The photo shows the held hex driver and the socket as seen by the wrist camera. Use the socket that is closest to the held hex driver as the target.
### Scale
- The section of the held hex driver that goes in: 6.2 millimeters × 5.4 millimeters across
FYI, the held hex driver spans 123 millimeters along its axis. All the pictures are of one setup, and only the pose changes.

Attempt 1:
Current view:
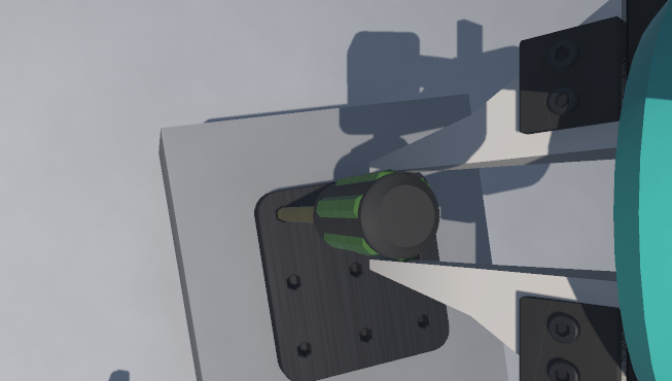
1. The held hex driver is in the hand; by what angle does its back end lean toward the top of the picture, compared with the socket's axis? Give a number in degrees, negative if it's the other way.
-0.6
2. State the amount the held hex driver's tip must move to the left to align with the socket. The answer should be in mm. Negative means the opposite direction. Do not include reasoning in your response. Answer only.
-0.2
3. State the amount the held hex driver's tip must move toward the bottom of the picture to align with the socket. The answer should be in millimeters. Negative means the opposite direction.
-0.1
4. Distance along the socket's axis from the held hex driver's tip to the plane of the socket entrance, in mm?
Unclear when looking along the axis: roughly 0 to 8 mm. A look from the side would help.

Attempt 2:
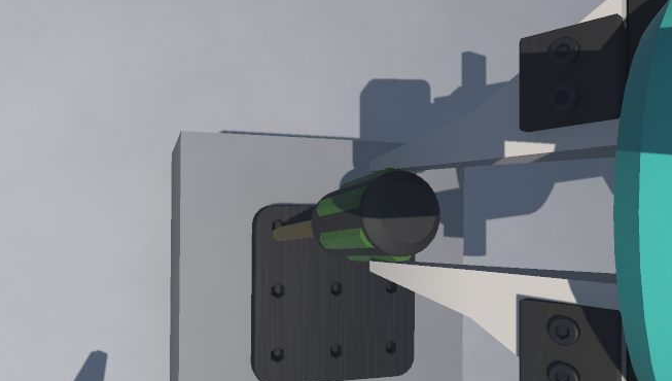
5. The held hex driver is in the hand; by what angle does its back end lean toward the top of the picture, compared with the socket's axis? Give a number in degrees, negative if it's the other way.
3.9
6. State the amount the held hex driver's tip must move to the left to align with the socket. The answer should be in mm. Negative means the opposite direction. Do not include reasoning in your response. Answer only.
-5.6
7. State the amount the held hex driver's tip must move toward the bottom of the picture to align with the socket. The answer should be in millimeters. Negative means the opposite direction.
-3.1
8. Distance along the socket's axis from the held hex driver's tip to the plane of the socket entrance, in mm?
Unclear when looking along the axis: roughly 2 to 30 mm. A look from the side would help.

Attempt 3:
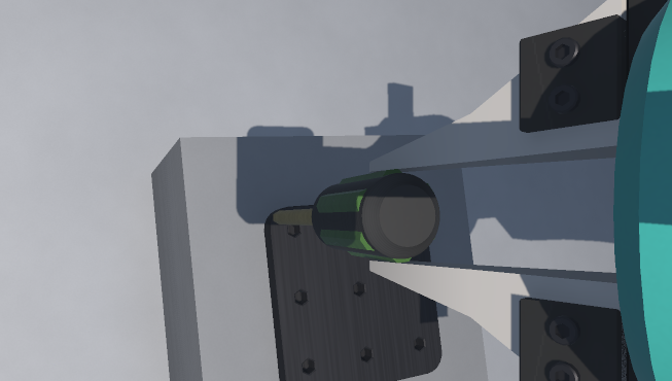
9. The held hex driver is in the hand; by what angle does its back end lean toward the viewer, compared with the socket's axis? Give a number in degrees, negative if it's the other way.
8.1
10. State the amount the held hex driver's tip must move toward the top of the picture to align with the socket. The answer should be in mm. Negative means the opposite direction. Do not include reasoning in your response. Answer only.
-6.9
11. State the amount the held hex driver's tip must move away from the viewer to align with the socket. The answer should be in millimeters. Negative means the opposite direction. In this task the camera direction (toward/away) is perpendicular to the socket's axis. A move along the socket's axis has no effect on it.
7.6
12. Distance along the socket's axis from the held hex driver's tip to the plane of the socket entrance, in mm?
3.6 mm

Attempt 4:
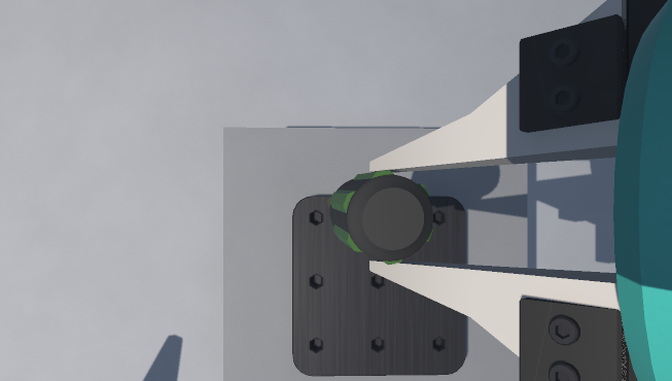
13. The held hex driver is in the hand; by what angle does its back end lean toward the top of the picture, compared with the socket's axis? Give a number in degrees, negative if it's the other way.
-3.6
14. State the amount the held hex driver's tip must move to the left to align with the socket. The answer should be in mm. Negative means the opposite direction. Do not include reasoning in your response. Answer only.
6.5
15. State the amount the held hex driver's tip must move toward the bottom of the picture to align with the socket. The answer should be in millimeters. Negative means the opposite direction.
6.9
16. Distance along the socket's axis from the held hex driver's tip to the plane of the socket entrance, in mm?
Unclear when looking along the axis: roughly 0 to 28 mm. A look from the side would help.

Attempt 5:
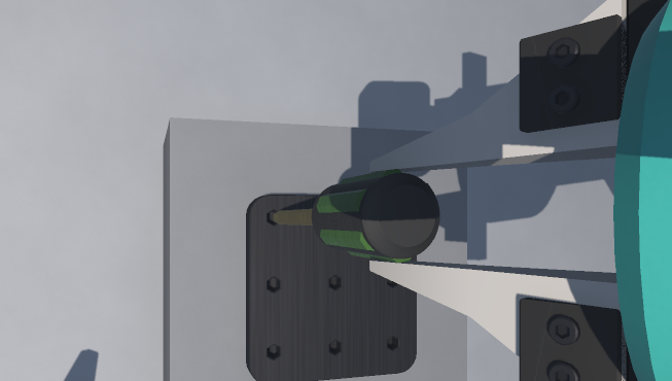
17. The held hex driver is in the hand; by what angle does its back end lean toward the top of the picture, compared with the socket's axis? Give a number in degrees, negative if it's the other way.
0.0
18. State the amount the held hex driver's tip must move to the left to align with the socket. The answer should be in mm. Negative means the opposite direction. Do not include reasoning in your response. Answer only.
0.0
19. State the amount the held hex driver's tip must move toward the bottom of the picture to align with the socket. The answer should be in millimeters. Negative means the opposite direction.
0.0
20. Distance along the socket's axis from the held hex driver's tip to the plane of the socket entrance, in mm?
Unclear when looking along the axis: roughly 0 to 18 mm. A look from the side would help.

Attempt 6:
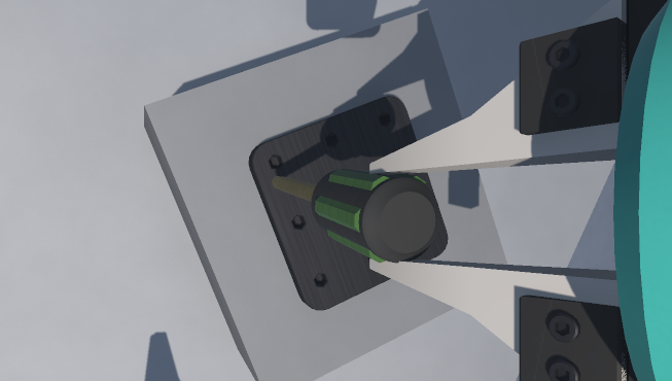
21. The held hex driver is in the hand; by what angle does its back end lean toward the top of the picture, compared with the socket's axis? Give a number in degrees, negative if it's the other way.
-4.4
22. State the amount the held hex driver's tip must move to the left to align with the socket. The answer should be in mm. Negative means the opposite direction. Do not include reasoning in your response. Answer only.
-3.8
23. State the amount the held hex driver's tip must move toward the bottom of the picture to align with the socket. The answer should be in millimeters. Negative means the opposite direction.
-9.6
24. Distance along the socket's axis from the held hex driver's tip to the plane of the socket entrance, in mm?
Unclear when looking along the axis: roughly 0 to 26 mm. A look from the side would help.

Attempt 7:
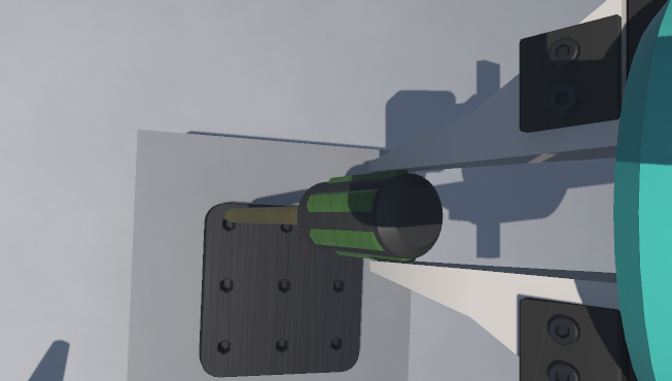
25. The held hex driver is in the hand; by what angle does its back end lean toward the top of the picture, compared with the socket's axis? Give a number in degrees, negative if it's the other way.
-0.5
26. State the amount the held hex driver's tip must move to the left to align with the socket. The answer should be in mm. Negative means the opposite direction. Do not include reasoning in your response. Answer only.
-5.8
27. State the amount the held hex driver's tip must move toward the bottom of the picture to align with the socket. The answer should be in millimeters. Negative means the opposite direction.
4.2
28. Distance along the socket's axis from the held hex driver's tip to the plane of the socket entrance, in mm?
Unclear when looking along the axis: roughly 22 to 50 mm. A look from the side would help.

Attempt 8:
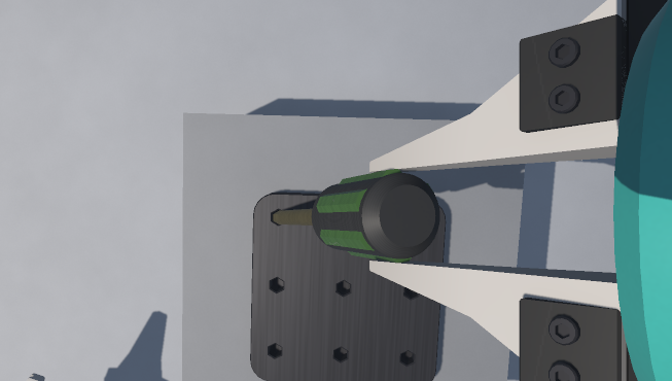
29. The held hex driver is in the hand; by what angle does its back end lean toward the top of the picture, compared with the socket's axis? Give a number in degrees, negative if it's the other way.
6.7
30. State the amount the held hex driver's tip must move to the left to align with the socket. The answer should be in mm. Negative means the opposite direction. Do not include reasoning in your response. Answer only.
0.3
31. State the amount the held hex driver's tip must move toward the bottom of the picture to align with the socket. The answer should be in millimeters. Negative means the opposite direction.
0.0
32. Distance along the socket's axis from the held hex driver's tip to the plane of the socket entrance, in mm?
Unclear when looking along the axis: roughly 0 to 9 mm. A look from the side would help.
